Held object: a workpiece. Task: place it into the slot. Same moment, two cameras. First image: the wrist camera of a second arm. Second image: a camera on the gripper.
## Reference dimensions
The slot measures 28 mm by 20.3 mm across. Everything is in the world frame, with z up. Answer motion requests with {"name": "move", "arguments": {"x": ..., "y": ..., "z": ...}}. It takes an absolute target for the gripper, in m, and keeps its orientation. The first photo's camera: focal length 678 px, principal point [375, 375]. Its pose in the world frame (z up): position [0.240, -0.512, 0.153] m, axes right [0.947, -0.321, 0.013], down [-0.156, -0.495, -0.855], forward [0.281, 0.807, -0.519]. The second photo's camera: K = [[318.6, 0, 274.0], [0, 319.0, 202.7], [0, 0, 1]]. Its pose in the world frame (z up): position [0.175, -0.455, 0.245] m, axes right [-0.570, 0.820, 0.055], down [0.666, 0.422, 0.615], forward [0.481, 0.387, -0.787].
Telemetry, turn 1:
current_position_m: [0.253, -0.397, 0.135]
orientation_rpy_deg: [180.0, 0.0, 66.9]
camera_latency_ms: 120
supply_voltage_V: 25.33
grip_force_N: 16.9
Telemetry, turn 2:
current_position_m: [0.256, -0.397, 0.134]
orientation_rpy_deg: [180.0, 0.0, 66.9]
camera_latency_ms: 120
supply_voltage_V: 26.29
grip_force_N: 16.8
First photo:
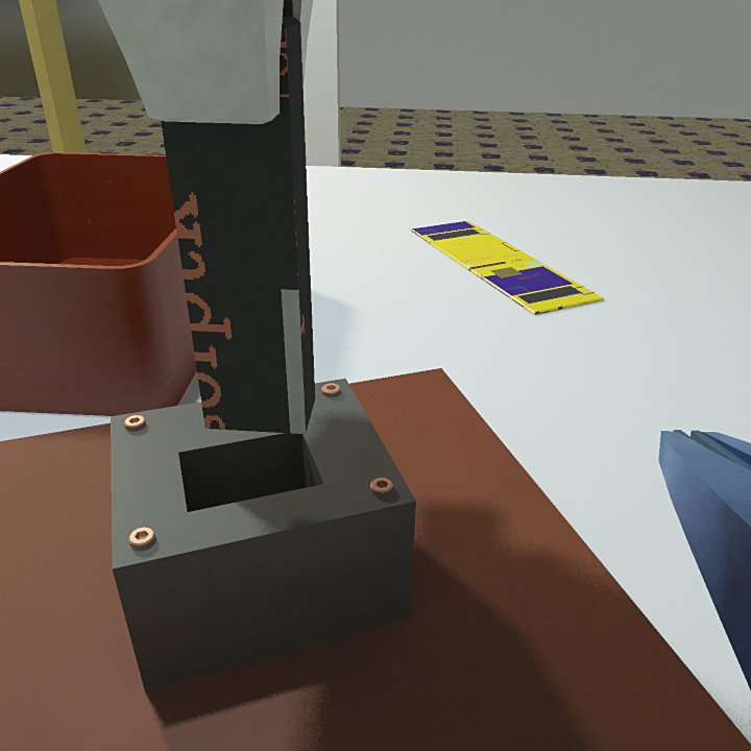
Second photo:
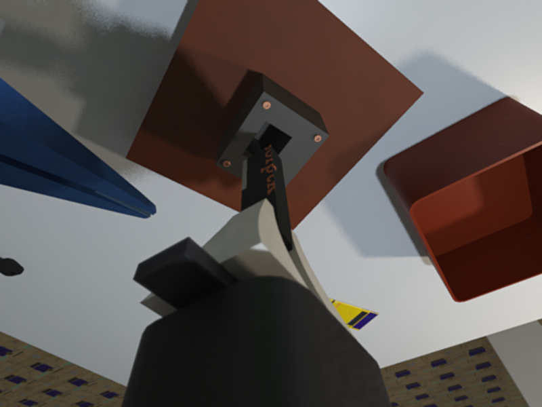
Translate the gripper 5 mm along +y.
{"name": "move", "arguments": {"x": 0.256, "y": -0.392, "z": 0.134}}

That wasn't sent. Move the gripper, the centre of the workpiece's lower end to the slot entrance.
{"name": "move", "arguments": {"x": 0.252, "y": -0.395, "z": 0.120}}

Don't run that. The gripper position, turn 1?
[0.253, -0.397, 0.135]
